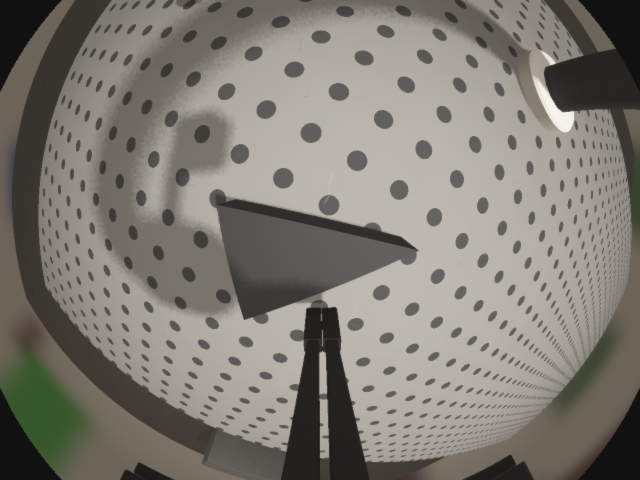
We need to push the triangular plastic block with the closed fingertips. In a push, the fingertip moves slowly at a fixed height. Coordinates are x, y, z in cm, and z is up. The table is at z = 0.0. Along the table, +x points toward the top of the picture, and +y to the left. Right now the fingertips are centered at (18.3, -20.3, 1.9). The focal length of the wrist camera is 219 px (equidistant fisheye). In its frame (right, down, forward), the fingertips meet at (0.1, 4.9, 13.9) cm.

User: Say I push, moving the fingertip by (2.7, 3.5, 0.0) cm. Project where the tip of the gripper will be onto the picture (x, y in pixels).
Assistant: (264, 277)

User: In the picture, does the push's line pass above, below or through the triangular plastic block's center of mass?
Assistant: Below it

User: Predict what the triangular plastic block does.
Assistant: It slides, and turns clockwise by about 25° (seen from above).

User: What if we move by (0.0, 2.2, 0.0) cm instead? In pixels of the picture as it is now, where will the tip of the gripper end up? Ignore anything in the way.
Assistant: (287, 313)

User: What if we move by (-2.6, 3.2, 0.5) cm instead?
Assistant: (275, 345)

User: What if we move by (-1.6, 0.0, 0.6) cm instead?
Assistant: (321, 337)

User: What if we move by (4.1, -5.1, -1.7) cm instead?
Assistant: (395, 246)

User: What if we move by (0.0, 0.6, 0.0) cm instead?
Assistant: (313, 313)
